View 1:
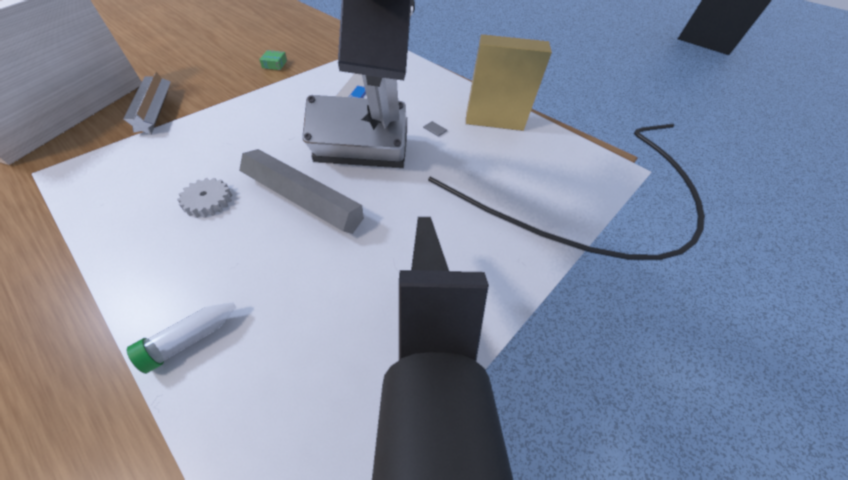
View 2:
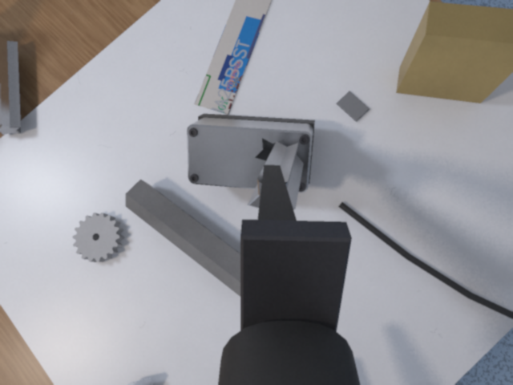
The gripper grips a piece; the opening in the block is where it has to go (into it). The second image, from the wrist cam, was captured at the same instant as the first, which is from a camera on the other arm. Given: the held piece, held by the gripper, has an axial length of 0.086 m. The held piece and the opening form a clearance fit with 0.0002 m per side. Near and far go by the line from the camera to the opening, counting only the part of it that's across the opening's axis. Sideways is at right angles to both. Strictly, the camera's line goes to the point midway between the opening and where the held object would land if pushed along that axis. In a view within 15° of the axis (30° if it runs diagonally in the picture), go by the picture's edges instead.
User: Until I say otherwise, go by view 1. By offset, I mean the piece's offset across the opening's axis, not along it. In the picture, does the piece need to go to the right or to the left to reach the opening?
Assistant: It needs to go to the left.
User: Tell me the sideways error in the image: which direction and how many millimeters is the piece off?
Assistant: Right, 10 mm
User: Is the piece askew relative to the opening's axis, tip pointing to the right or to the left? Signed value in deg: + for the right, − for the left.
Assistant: 0
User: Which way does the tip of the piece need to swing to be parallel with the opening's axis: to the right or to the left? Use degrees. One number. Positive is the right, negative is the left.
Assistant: 0
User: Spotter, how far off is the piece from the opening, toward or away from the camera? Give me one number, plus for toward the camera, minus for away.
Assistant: +3 mm
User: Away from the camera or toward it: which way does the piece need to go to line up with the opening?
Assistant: away
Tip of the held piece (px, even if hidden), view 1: (386, 115)
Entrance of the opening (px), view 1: (374, 116)
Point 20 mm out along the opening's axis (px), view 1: (372, 104)
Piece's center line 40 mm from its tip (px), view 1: (382, 89)
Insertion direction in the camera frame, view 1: [-0.01, 0.09, 1.00]
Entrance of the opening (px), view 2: (272, 153)
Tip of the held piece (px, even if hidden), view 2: (286, 156)
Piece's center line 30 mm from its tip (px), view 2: (282, 168)
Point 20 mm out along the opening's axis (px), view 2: (268, 160)
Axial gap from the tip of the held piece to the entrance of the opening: 4 mm
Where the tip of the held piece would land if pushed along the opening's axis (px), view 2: (287, 154)
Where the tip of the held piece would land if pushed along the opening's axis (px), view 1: (386, 117)
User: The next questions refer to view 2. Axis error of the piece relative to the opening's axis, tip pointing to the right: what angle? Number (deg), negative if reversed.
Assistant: 0
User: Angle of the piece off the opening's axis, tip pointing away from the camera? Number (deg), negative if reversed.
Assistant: 0
